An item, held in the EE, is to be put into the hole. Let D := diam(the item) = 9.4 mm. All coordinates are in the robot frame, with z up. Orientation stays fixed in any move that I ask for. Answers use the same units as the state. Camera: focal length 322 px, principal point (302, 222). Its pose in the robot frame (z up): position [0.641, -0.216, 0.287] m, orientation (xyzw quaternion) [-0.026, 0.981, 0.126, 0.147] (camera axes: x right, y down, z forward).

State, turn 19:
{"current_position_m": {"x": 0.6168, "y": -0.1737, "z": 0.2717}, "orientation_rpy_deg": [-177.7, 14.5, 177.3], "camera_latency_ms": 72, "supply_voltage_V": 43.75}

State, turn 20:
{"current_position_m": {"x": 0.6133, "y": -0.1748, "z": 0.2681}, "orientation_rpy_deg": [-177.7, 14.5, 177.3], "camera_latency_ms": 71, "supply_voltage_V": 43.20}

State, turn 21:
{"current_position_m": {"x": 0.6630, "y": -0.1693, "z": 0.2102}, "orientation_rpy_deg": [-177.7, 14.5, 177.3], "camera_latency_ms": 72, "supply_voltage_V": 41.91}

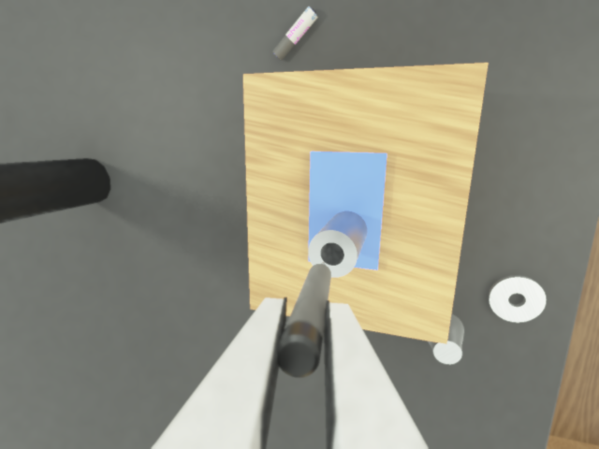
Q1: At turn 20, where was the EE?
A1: {"x": 0.6133, "y": -0.1748, "z": 0.2681}
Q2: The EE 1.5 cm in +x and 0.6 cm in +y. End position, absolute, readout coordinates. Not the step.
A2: {"x": 0.6780, "y": -0.1633, "z": 0.2102}
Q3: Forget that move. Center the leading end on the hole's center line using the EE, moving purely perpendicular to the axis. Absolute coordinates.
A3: {"x": 0.6594, "y": -0.1733, "z": 0.2102}
